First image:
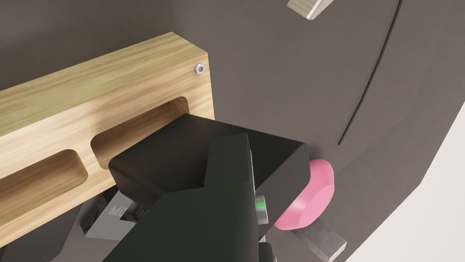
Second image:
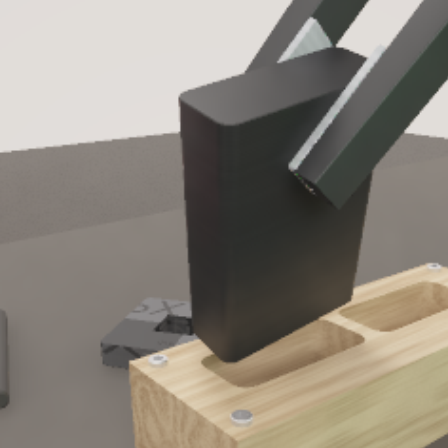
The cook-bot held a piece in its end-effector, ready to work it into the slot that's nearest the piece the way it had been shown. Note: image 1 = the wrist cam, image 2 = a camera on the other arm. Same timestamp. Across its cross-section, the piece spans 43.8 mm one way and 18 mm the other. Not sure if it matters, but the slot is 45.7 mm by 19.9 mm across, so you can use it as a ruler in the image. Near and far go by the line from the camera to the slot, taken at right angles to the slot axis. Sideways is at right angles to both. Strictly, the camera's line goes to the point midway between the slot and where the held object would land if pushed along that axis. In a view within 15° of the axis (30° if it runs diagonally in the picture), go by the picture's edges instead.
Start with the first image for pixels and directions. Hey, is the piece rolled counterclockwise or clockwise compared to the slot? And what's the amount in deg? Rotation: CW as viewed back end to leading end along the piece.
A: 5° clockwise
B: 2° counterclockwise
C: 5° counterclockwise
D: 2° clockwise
D

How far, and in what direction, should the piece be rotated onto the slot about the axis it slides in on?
2 degrees counterclockwise

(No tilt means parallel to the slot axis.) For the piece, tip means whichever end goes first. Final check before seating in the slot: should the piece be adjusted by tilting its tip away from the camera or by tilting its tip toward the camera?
It should be adjusted by tilting its tip 10° toward the camera.

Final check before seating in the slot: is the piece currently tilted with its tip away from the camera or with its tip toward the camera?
It is tilted with its tip 10° away from the camera.

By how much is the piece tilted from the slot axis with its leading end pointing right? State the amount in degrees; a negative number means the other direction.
-15

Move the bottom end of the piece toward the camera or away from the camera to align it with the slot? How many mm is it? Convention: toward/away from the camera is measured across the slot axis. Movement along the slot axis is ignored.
Toward, 4.9 mm

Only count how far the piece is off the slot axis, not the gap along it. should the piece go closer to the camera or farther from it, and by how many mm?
closer to the camera, 4.9 mm
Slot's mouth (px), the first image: [145, 132]
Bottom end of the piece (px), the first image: [157, 151]
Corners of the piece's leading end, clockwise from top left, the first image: [105, 162], [188, 110], [198, 143], [122, 197]
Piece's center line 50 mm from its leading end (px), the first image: [245, 187]
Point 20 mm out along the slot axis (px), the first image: [168, 156]
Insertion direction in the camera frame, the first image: [-0.63, -0.49, 0.60]
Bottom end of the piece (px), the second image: [274, 312]
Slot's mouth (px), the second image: [286, 349]
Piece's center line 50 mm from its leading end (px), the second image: [284, 136]
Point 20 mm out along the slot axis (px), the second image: [288, 278]
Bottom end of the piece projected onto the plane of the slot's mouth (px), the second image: [273, 342]
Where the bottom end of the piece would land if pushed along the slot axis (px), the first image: [148, 140]

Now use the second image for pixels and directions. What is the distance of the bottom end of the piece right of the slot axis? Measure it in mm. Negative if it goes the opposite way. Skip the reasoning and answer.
-3.5

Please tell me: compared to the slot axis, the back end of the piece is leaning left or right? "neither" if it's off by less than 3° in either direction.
neither
